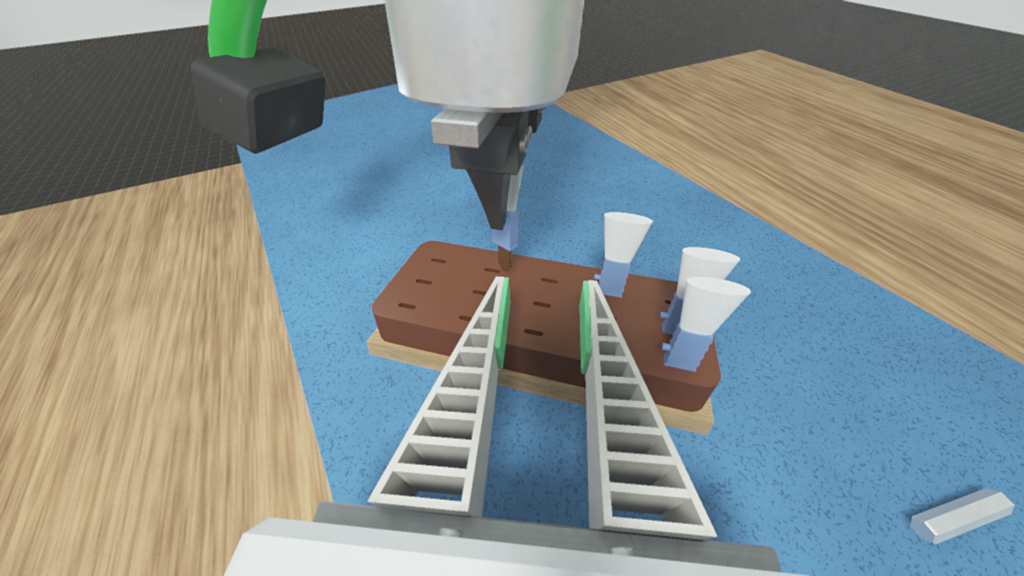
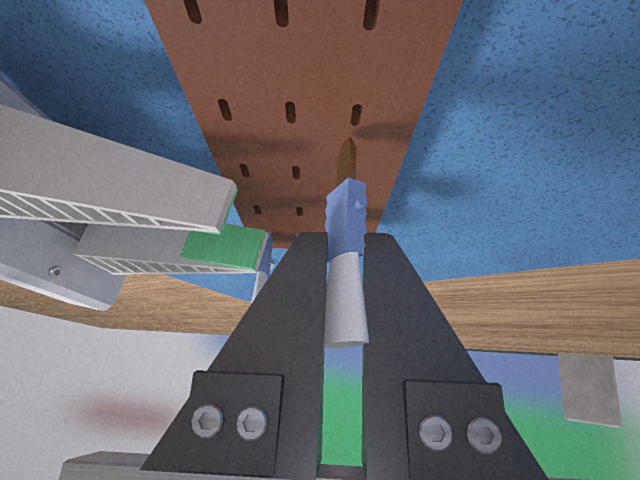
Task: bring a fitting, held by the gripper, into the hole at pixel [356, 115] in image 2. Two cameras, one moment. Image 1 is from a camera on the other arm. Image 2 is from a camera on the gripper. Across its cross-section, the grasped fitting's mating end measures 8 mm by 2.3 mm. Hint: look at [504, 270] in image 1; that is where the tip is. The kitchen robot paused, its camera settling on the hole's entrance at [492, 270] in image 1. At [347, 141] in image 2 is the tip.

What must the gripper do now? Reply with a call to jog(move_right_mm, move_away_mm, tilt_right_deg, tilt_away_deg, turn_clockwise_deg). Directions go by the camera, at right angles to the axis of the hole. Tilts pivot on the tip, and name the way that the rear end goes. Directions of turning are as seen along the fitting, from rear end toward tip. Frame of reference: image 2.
jog(2.4, -6.8, 1, 0, -27)
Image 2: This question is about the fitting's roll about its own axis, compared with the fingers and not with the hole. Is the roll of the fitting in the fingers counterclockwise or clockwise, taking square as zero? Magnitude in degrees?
Clockwise, 31 degrees
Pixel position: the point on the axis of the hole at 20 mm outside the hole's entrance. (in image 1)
[491, 236]
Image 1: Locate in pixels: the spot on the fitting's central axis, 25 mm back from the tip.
[504, 226]
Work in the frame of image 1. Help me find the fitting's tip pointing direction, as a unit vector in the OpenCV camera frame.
[-0.01, 0.75, 0.67]
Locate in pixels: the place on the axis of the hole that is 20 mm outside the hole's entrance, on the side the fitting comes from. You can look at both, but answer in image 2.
[355, 180]
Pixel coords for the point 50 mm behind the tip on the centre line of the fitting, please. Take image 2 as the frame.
[342, 321]
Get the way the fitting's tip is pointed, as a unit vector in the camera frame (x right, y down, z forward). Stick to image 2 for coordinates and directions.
[0.05, -0.92, 0.38]
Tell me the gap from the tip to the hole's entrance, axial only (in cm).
0.31 cm
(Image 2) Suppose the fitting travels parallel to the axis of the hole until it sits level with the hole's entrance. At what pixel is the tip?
[347, 132]
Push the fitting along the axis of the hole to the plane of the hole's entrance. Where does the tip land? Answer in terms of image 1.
[504, 275]
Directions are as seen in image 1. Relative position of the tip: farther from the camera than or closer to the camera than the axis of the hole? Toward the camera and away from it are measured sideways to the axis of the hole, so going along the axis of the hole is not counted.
Closer
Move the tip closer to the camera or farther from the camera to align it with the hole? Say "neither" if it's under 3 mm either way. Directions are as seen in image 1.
Farther
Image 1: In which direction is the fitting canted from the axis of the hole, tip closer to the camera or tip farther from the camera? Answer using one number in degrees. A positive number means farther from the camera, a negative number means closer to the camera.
1
